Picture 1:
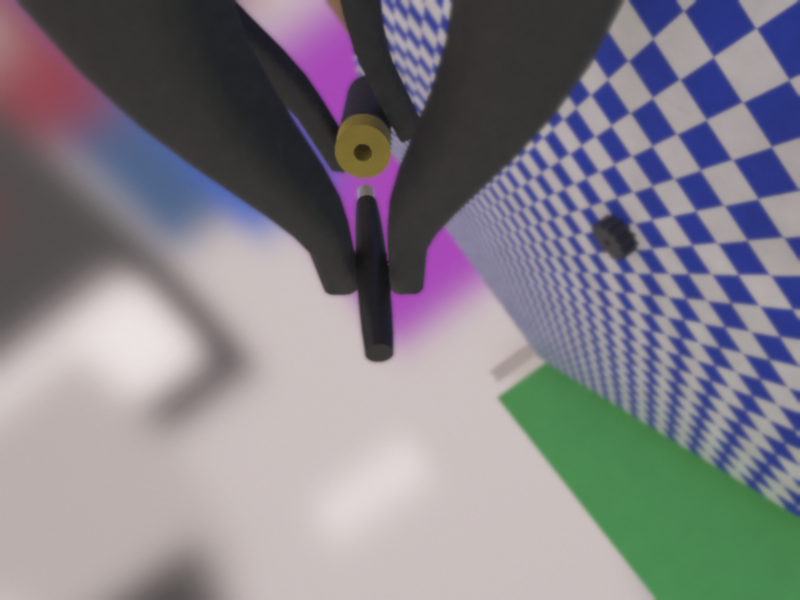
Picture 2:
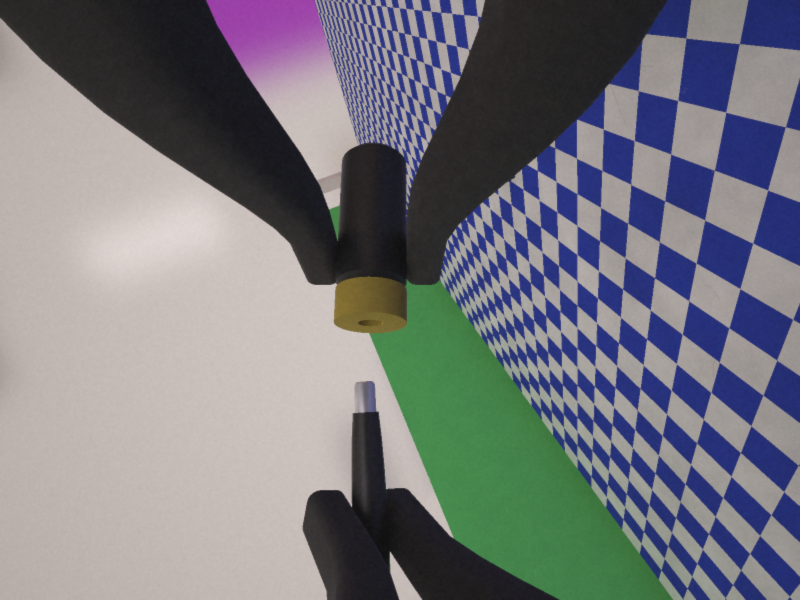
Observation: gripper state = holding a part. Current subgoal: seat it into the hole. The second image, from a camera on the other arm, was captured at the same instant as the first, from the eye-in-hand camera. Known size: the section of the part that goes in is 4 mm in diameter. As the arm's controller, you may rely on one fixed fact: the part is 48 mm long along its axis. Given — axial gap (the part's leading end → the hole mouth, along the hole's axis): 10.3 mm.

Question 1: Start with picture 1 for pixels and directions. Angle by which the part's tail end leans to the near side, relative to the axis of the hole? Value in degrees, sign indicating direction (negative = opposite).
-2.0
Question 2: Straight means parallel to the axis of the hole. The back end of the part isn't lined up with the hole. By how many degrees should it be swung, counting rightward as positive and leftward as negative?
-5.9°
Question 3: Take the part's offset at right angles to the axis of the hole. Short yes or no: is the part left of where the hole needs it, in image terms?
No
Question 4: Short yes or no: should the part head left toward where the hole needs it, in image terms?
Yes
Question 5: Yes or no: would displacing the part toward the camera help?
Yes
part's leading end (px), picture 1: (365, 190)
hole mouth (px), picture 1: (362, 152)
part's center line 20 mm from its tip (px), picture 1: (370, 244)
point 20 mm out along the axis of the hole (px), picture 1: (357, 195)
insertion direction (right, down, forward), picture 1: [-0.01, -0.70, 0.72]
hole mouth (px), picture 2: (370, 323)
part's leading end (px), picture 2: (364, 382)
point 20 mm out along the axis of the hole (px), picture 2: (367, 433)
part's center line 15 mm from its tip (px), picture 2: (367, 465)
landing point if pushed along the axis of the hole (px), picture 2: (365, 329)
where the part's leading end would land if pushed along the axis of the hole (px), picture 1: (367, 169)
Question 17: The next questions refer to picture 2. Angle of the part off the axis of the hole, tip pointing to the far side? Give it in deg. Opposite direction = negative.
-4.8
